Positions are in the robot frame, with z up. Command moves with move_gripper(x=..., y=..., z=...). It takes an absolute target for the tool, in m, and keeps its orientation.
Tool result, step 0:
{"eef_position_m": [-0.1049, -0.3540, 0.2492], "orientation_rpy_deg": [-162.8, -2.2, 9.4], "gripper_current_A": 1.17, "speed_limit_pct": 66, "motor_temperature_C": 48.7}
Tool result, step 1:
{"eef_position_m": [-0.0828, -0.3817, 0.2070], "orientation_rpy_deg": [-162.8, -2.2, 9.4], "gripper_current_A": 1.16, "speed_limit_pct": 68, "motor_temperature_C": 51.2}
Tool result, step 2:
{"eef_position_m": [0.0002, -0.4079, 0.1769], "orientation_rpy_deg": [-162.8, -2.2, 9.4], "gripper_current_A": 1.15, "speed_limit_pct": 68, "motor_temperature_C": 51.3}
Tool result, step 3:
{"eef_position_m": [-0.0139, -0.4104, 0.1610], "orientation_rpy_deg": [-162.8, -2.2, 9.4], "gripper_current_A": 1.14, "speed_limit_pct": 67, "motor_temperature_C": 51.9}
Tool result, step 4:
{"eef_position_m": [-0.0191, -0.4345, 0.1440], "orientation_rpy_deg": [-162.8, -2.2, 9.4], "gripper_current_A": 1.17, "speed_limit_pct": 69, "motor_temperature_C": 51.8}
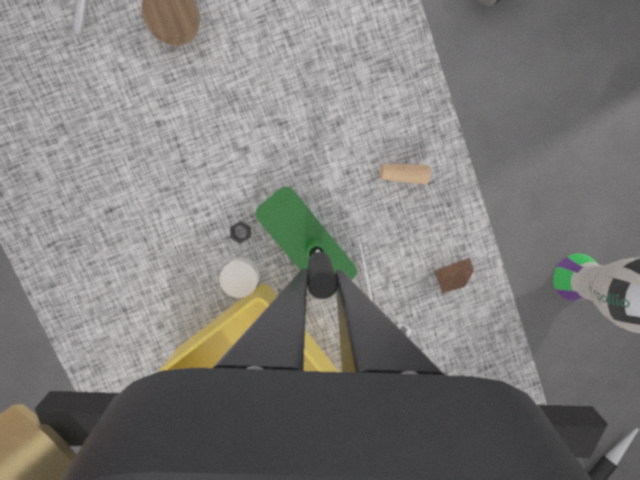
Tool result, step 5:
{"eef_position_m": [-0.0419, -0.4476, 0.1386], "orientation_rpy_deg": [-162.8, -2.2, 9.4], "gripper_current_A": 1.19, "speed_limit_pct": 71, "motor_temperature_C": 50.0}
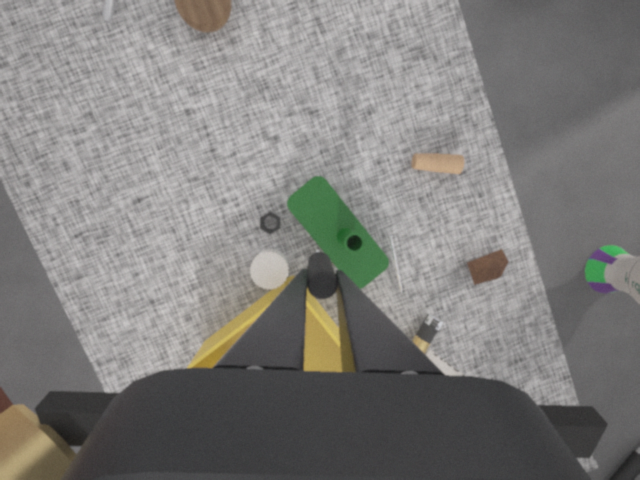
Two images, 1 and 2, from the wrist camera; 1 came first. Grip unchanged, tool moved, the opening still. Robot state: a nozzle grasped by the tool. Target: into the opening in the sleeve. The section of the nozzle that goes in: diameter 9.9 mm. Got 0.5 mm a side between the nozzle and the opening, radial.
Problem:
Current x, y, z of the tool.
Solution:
[-0.0419, -0.4476, 0.1386]
